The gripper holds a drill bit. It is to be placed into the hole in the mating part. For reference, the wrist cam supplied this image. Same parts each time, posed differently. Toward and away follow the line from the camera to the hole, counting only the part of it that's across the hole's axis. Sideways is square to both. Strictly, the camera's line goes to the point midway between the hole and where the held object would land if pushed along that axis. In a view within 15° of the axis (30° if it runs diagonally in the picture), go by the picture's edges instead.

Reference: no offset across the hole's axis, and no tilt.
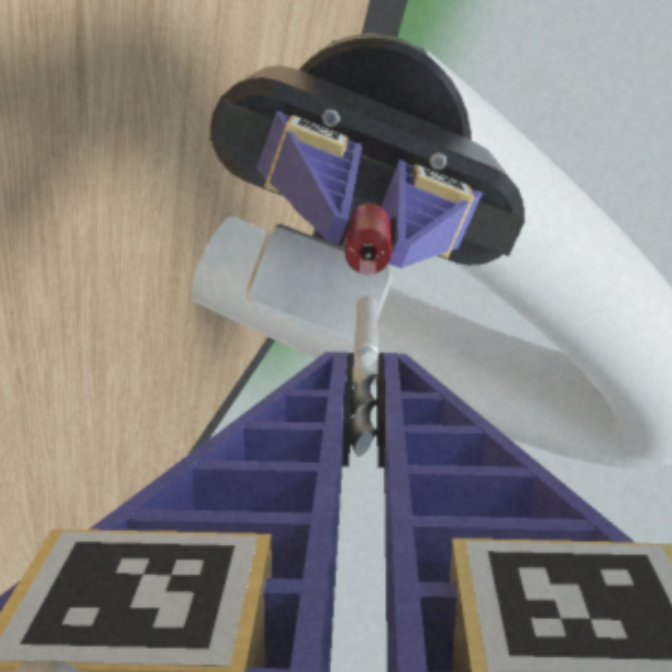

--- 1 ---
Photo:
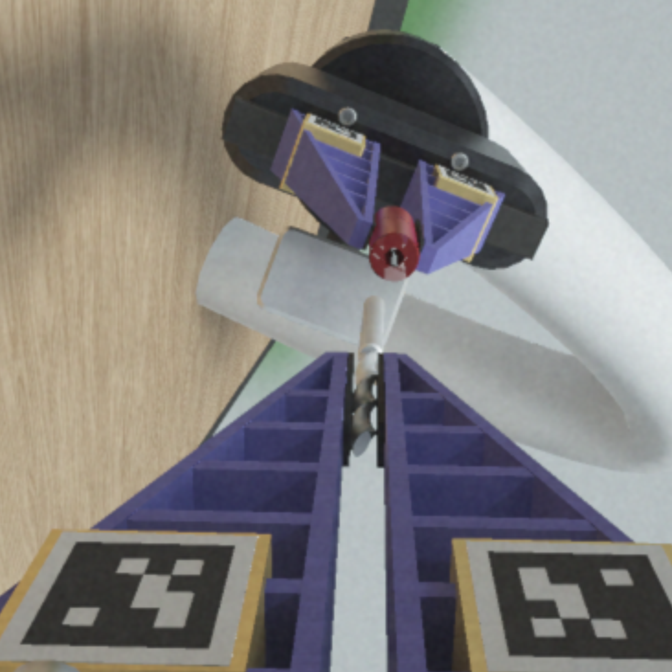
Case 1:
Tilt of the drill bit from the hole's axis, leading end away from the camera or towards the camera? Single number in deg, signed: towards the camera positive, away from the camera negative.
0

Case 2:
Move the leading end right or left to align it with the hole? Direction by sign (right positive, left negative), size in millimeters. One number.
4.0

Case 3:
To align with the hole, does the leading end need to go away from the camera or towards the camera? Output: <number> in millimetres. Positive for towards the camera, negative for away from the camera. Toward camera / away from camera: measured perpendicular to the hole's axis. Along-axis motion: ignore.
1.5

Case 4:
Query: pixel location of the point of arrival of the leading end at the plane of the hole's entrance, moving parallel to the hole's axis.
(374, 266)

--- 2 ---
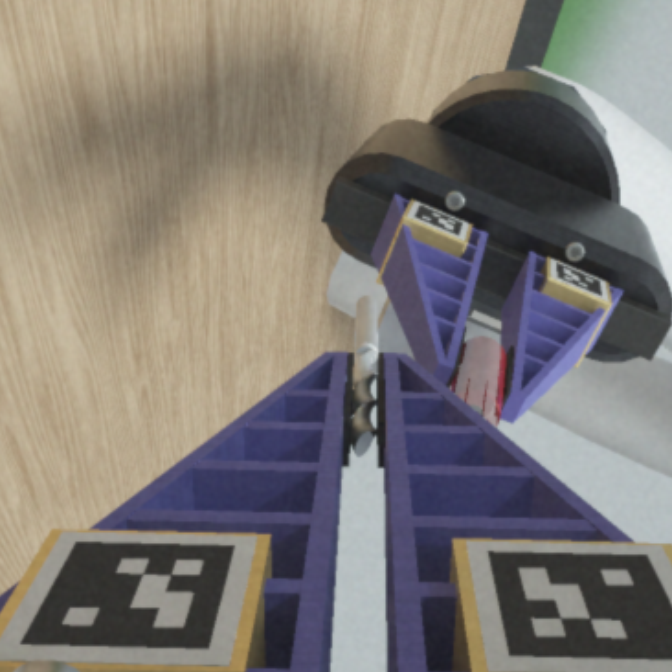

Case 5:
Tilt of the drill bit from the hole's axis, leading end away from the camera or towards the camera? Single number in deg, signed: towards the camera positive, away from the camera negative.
-5

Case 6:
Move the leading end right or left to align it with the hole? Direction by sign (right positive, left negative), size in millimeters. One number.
23.6

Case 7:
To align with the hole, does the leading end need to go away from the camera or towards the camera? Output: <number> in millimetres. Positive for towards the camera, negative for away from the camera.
-15.6

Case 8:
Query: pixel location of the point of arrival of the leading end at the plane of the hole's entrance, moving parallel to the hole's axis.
(369, 300)

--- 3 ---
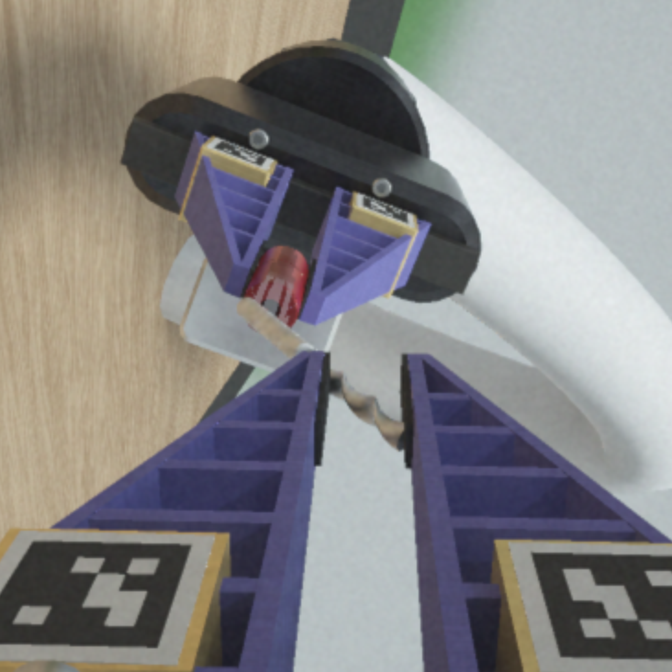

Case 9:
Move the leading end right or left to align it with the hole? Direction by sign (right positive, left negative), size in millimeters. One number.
3.9

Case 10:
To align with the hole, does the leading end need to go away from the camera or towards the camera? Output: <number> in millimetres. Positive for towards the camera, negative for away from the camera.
-0.5

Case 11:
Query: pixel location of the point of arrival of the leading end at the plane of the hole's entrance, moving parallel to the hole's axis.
(249, 298)

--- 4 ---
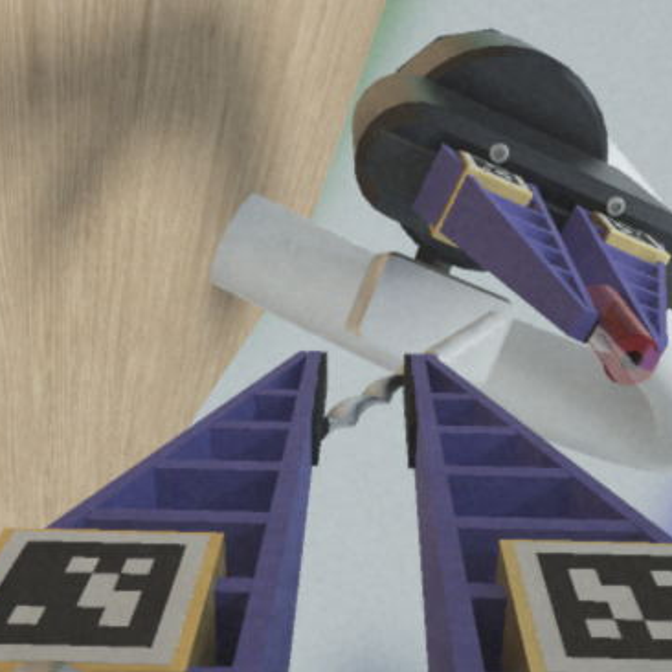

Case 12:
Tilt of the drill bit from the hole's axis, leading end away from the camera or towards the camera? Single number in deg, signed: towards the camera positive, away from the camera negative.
-22

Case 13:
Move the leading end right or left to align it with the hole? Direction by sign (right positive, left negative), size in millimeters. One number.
16.9

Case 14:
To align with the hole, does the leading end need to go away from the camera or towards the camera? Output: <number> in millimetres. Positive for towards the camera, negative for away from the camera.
-19.7

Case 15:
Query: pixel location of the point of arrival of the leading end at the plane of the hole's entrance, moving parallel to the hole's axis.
(494, 318)

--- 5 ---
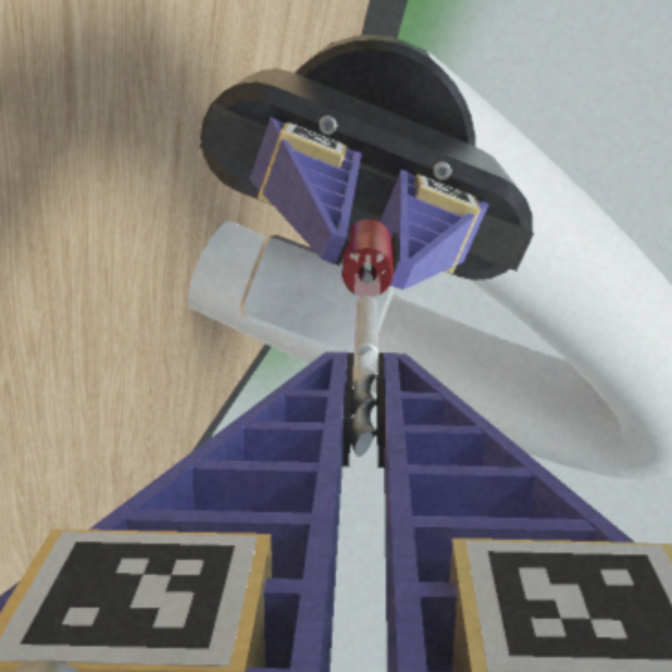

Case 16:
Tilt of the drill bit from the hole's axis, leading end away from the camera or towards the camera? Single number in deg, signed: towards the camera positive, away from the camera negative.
0

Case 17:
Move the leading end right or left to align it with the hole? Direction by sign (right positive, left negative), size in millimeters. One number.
0.0

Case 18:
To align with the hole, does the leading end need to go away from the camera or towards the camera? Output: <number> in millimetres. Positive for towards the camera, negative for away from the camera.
0.0

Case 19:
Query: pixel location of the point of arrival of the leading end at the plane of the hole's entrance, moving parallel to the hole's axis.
(367, 274)

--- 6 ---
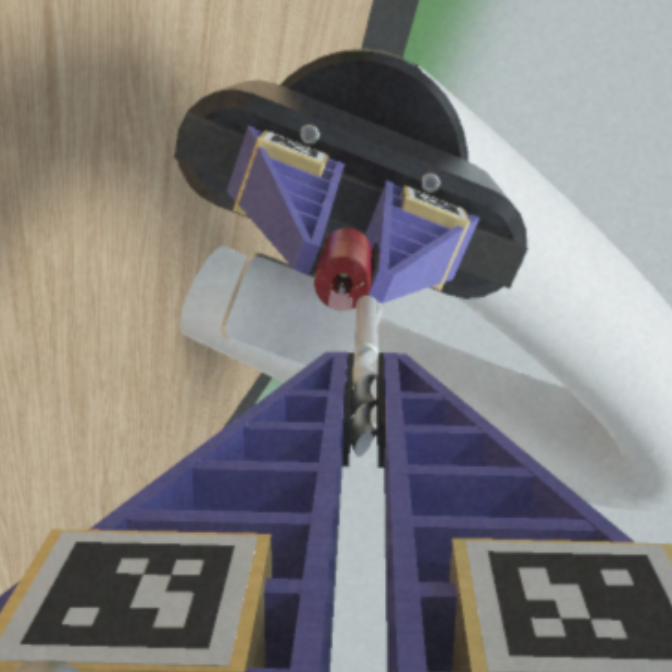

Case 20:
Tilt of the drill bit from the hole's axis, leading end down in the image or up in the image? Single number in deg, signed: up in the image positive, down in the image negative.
2

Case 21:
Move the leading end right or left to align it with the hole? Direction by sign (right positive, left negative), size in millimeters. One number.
-4.4

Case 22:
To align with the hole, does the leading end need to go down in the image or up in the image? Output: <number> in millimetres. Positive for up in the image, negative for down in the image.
2.5

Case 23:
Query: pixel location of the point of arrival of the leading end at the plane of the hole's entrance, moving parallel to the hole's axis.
(367, 298)

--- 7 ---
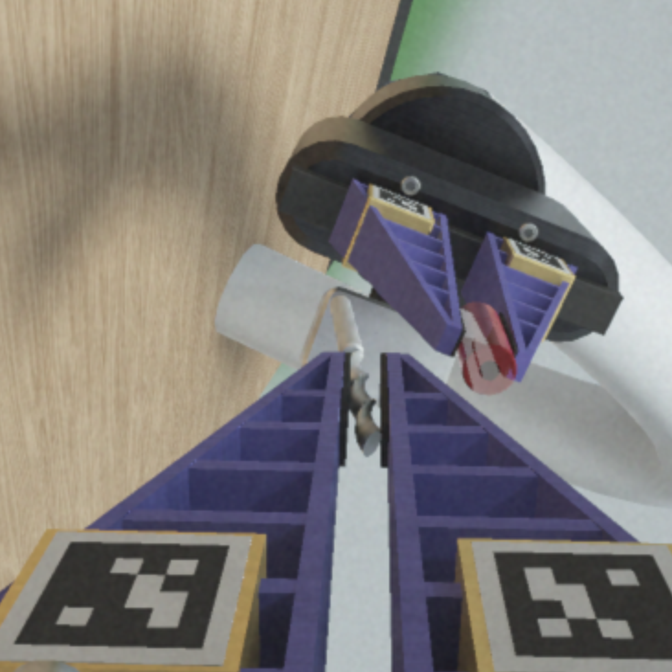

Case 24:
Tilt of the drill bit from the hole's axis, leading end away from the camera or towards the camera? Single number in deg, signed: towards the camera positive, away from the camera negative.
1

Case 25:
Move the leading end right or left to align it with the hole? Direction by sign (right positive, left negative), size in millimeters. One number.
24.8

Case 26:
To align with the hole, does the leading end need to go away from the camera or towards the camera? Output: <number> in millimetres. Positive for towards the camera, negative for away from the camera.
-17.1

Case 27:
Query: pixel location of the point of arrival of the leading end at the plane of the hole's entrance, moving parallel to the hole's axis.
(340, 299)
